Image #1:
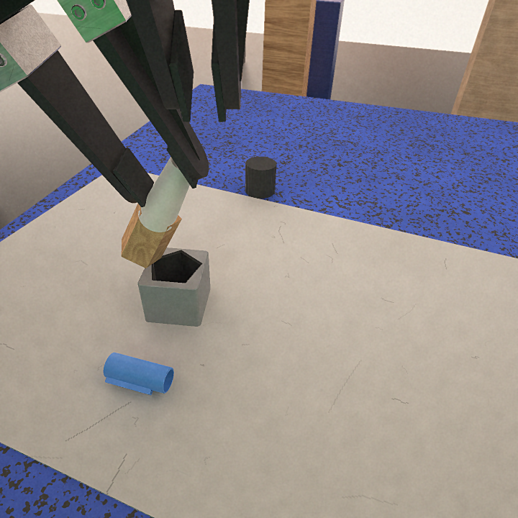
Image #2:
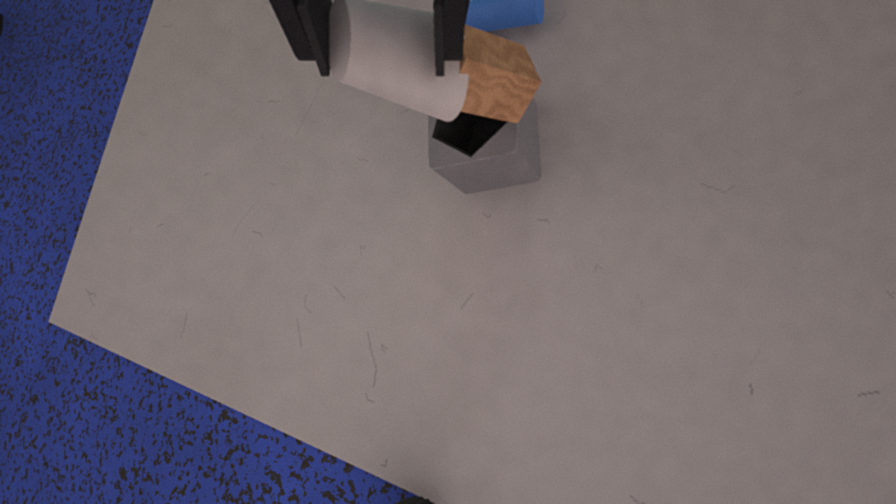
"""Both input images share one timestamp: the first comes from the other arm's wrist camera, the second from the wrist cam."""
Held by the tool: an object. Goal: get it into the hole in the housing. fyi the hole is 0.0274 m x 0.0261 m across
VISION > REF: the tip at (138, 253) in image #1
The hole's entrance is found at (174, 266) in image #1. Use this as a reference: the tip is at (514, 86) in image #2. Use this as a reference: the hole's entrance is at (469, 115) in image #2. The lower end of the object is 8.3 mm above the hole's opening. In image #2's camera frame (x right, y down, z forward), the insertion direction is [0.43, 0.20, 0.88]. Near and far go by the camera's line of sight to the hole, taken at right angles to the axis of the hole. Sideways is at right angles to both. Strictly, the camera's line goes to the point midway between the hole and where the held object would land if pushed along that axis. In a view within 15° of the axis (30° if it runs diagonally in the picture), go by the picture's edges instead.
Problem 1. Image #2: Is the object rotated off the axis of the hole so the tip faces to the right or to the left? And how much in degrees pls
28° right
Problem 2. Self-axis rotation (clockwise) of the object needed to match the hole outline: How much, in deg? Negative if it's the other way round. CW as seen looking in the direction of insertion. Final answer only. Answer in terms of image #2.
+1
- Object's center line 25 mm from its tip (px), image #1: (156, 218)
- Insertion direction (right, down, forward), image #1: [-0.03, 0.77, 0.64]
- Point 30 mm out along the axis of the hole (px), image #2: (429, 70)
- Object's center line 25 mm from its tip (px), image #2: (451, 69)
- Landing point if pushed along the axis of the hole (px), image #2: (522, 99)
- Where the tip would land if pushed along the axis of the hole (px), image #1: (141, 265)
